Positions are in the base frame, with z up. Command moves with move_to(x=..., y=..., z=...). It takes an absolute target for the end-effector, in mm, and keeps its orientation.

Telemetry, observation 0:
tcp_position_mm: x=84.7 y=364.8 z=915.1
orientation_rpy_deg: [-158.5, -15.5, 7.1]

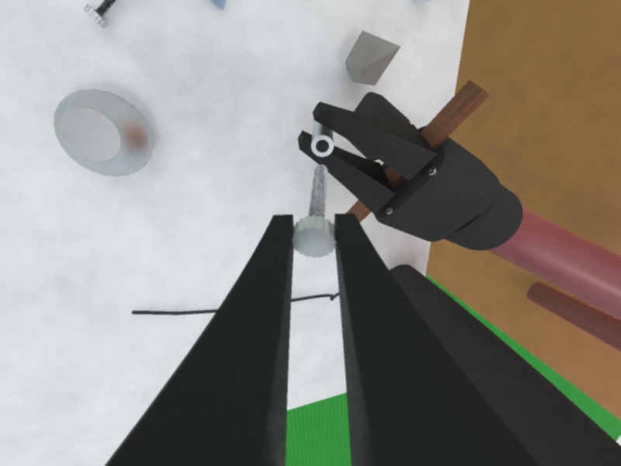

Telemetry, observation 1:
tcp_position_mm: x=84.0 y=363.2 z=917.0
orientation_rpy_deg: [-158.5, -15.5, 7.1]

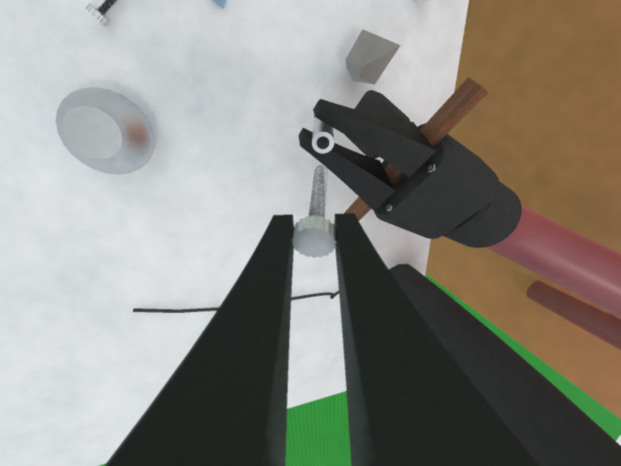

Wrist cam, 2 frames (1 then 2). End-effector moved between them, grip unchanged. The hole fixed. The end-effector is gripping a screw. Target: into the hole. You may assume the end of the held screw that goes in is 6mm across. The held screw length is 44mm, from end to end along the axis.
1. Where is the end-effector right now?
x=84.0 y=363.2 z=917.0
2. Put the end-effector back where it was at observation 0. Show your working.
Now at x=84.0 y=363.2 z=917.0
Move by x=0.7 y=1.6 z=-1.9
x: 84.0 + 0.7 = 84.7
y: 363.2 + 1.6 = 364.8
z: 917.0 - 1.9 = 915.1
=> move_to(x=84.7, y=364.8, z=915.1)
